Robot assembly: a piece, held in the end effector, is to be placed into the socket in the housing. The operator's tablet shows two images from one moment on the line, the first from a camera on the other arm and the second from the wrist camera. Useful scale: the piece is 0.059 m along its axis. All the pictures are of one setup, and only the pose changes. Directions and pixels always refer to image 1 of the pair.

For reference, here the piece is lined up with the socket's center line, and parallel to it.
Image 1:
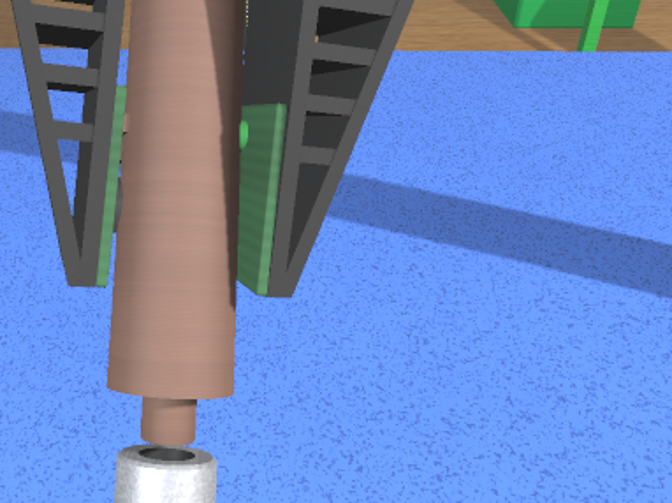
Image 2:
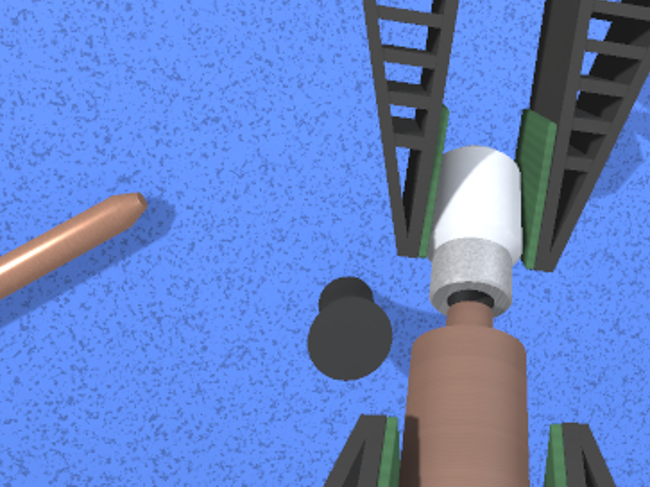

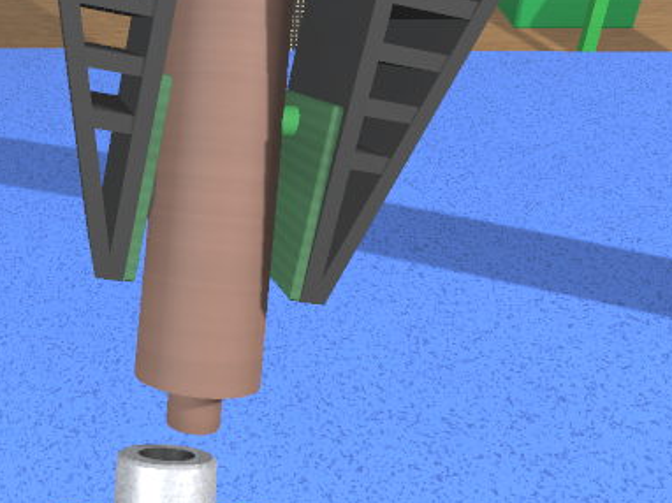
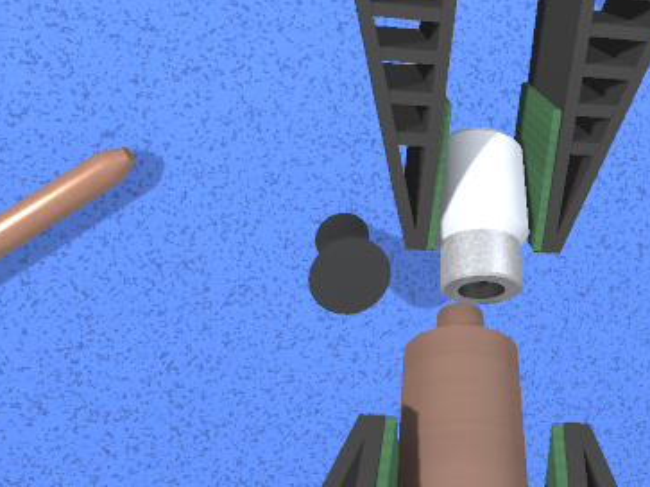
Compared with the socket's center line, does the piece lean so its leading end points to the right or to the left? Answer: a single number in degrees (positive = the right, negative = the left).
-3

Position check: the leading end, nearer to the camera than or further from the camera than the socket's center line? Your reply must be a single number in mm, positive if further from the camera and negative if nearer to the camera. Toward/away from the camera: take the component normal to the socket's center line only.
1.0
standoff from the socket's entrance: 3.2 mm

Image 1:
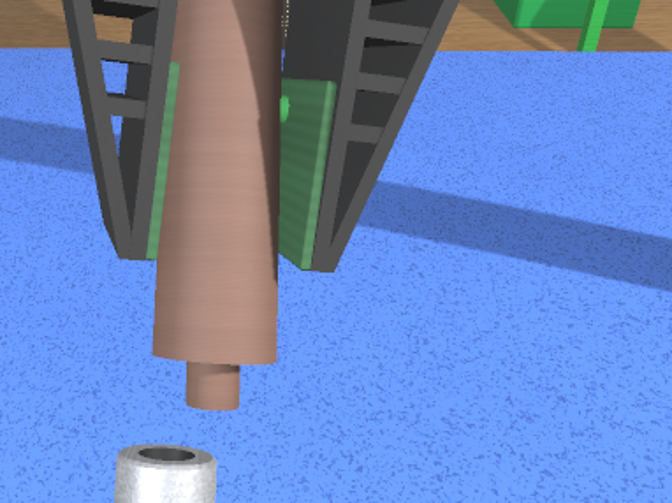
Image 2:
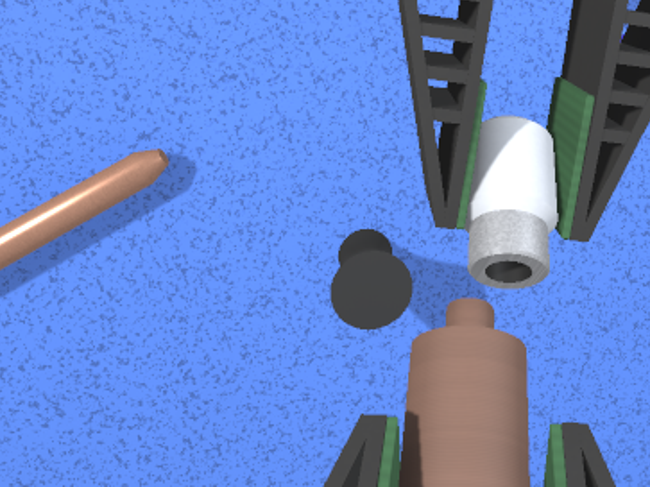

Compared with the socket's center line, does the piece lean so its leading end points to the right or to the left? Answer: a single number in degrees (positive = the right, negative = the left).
0

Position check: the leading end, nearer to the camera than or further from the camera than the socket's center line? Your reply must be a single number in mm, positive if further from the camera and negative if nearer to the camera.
1.3
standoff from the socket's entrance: 5.5 mm

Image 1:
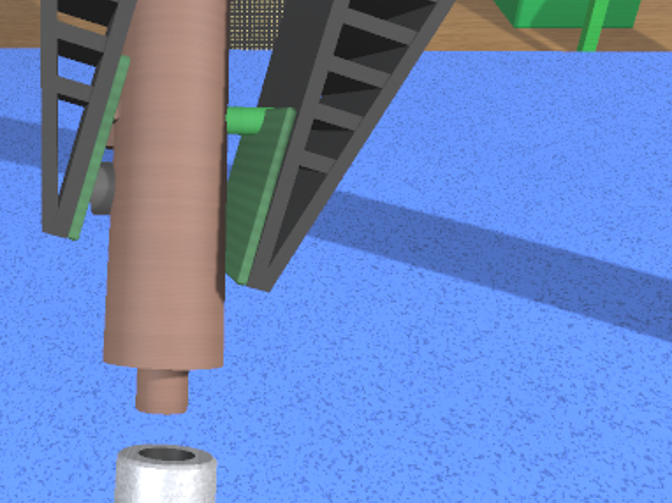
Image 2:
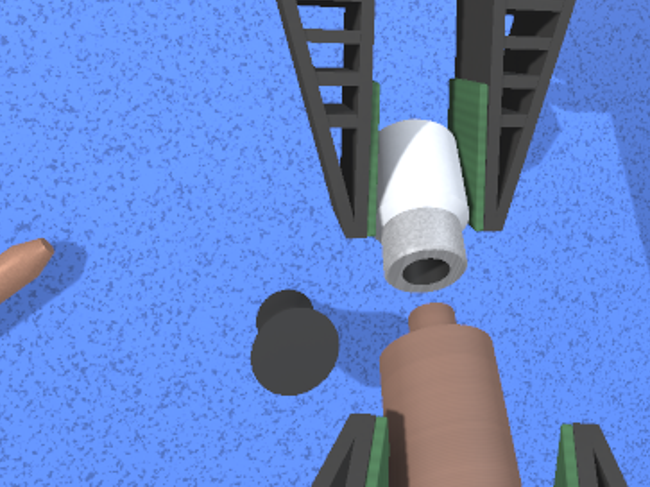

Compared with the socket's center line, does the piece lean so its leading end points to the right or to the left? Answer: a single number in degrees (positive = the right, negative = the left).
1

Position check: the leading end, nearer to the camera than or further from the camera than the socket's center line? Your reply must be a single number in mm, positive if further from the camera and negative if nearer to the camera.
3.8
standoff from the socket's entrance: 4.3 mm

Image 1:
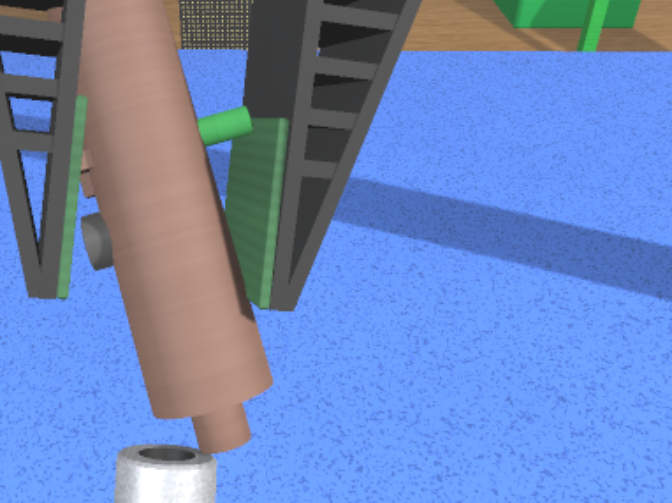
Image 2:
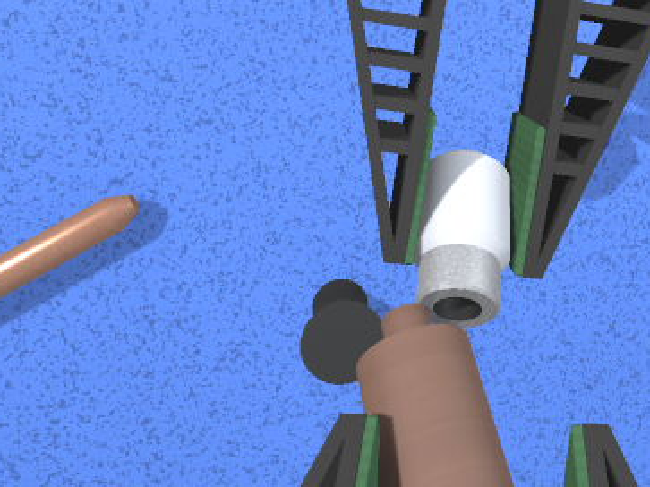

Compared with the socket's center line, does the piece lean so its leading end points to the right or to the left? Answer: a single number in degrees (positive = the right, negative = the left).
18

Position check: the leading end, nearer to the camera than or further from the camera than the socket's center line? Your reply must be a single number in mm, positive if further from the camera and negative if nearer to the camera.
2.3
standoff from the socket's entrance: 1.1 mm
